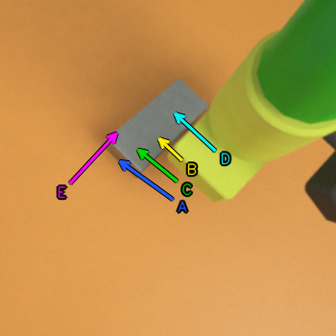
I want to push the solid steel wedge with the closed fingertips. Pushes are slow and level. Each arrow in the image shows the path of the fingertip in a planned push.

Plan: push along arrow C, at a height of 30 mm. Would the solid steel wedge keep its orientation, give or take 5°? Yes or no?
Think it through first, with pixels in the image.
The push goes from [176, 180] to [138, 150].
In the image, it goes mostly left.
The center of mass is at [149, 134]. Projected to the push's height, it's at [151, 129].
The push's line passes below the center of mass.
Pushing left, below the center of mass, turns it clockwise.
Answer: No
